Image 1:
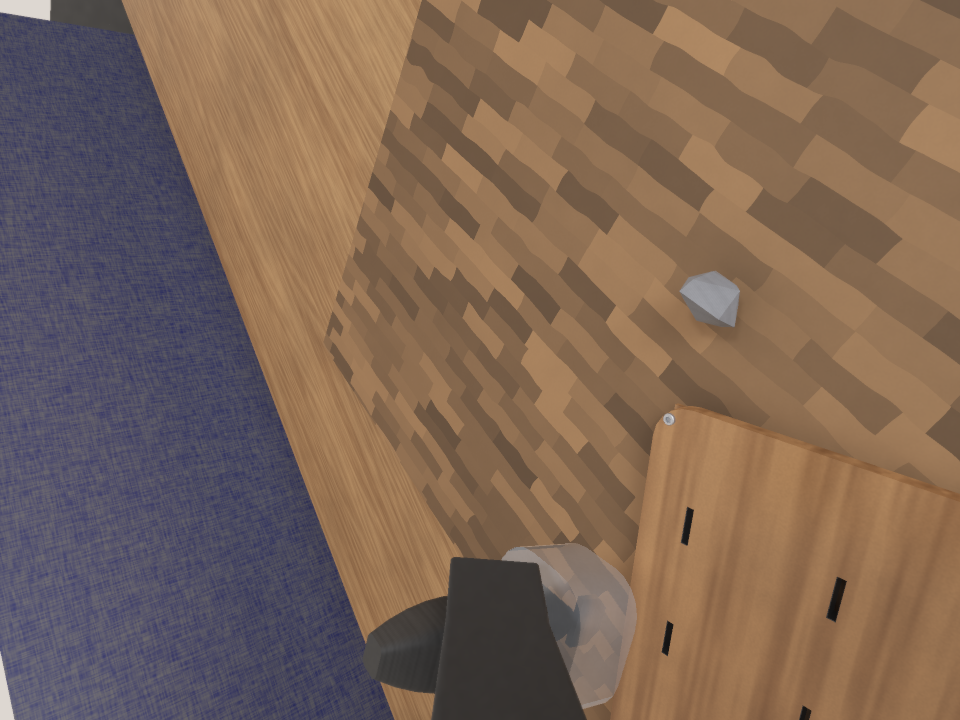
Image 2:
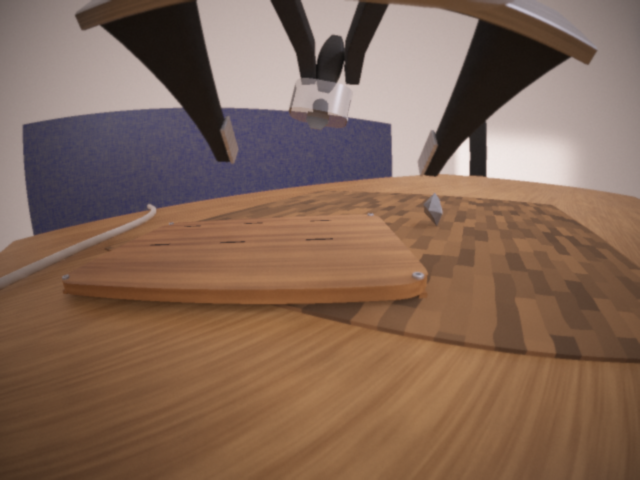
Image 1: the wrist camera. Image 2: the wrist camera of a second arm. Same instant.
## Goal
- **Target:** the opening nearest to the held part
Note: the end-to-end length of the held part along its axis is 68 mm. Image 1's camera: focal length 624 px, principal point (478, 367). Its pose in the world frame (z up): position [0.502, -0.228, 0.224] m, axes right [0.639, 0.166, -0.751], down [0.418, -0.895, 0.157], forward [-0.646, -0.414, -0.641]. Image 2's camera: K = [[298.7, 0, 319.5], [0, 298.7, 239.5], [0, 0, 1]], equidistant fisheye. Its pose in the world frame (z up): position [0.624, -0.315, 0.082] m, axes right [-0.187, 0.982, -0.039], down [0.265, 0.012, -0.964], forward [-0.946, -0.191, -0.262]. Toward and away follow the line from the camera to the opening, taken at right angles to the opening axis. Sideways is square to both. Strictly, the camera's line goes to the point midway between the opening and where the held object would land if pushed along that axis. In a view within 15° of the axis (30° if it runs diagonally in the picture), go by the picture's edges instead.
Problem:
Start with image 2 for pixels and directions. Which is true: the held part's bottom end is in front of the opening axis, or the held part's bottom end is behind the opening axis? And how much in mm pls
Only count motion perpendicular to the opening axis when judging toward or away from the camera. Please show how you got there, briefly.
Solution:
Image 2: tip at (315, 128), opening at (320, 220)
Image 1: tip at (601, 617), opening at (687, 526)
Let g be the gap along the axis, d the offset away from image 2's camera, and s the offset to the right in image 2
s ≈ -1.0 mm
In image 2 it looks 56.6 mm out along the axis: 0.98 g + 0.2 d = 56.6
In image 1 it looks 8.5 mm across the axis (down is positive): -0.76 d - 0.65 s = 8.5
Solving: g = 59.9 mm, d = -10.3 mm
Answer: 10.3 mm in front
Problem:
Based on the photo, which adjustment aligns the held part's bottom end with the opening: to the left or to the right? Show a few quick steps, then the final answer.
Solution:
Tip at (315, 128), opening at (320, 220)
Gap along the axis ≈ 59.8 mm
Pushed straight in, it lands at (319, 223)
Its miss has a component of 1.6 px to the left
Scale that way ≈ 1.53 px/mm
Offset = 1.6 / 1.53 = 1.0 mm
Answer: Right
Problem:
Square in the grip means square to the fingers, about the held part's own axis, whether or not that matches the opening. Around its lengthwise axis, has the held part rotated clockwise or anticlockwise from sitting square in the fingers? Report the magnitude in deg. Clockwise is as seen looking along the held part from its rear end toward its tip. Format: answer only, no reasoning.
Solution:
1° anticlockwise
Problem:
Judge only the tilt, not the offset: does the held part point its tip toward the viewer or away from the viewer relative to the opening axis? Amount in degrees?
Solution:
9° toward
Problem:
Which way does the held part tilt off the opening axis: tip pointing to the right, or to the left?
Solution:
Left
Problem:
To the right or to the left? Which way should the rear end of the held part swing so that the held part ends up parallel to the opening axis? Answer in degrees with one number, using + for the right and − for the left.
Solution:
-14
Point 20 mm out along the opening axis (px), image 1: (653, 546)
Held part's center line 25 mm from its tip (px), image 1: (530, 629)
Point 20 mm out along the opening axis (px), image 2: (319, 190)
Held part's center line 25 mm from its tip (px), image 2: (323, 92)
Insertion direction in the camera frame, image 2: [0.04, 0.96, 0.26]
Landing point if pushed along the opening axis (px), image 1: (714, 542)
